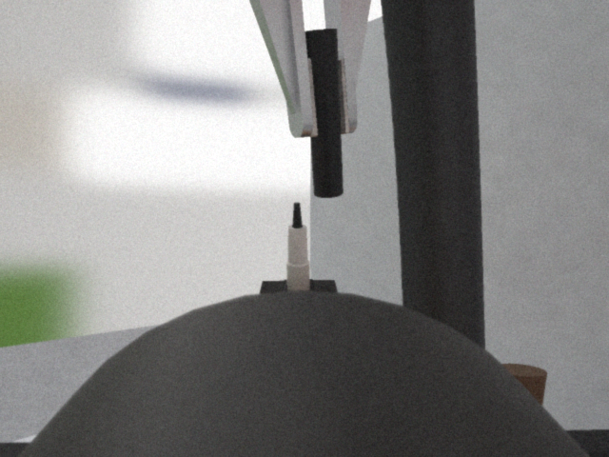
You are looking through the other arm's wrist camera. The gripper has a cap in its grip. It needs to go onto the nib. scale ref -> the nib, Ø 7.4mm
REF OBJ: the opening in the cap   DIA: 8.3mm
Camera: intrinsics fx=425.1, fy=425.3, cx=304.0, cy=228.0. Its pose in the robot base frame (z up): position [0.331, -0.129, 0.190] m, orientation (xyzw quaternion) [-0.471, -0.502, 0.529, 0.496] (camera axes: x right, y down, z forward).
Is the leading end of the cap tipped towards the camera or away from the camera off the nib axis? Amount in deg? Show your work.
If it were straight, the cap would be seen about 76° from end-on
It's seen about 74° from end-on
Its back end leans 76 - 74 = 2° towards the camera, so its leading end points away from the camera
Answer: 2 deg away
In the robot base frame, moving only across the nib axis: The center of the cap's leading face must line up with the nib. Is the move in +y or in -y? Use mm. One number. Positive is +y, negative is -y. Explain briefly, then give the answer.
Move right ≈ -11.5 mm, along [-0.04, 1.00, 0.00]
Move away from the camera ≈ -10.8 mm, along [-0.93, -0.04, 0.37]
y: -11.5 × 1.0 + -10.8 × -0.04 = -11.1 mm
Answer: -11.1
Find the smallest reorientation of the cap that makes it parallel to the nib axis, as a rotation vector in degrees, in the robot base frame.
[-3, -2, 1]
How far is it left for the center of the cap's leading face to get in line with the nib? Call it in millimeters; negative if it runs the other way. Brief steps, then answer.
Leading end at (328, 194), nib at (296, 203)
Gap along the axis ≈ 0.5 mm
Pushed straight on, it lands at (328, 195)
Its miss has a component of 31.7 px right
Scale that way ≈ 2.75 px/mm
Offset = 31.7 / 2.75 = 11.5 mm
Answer: 11.5
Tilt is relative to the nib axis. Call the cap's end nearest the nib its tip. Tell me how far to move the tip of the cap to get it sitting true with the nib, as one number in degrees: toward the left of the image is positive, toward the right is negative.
3°
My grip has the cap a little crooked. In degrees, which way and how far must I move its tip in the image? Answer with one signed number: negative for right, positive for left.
3°
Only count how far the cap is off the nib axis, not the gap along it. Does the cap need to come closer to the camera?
Yes.
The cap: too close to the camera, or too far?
Too far
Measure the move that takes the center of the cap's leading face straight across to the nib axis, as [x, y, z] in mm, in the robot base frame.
[10.5, -11.1, -4.1]
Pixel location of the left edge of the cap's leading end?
(313, 194)
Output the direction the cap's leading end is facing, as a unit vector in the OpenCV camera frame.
[0.07, 0.93, 0.35]
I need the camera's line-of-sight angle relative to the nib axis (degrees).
75
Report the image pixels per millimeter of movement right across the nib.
2.8
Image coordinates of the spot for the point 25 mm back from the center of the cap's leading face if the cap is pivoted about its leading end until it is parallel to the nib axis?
(329, 125)
